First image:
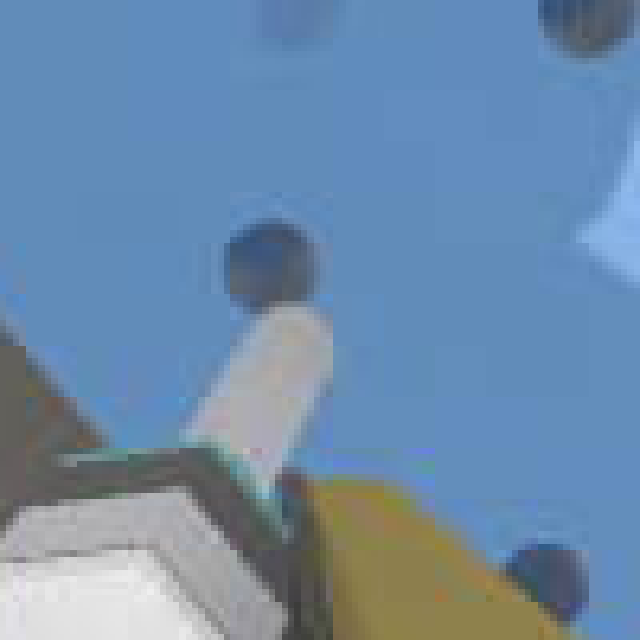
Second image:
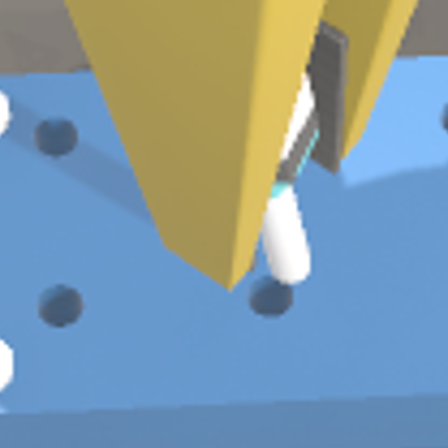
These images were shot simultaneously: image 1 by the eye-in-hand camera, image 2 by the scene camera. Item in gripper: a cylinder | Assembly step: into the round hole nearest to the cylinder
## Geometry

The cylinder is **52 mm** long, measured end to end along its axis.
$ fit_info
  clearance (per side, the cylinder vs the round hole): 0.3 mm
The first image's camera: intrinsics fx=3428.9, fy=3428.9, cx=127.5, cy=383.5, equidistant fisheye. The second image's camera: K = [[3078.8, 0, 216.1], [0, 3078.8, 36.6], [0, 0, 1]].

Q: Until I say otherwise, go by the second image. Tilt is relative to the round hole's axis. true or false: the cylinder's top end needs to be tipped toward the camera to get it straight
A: false

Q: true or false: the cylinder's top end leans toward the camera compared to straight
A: true

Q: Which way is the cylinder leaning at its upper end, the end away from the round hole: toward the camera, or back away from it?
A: Toward the camera

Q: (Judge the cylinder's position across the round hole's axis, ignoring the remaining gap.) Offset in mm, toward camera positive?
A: 0.6 mm

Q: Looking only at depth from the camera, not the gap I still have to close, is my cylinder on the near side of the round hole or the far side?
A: It's on the near side.

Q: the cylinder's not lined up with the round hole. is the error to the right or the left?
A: to the right

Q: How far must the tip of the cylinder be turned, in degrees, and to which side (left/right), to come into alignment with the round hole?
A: 6 degrees, left

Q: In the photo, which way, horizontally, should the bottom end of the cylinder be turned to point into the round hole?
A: Left

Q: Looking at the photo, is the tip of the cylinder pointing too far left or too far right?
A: It's pointing too far right.
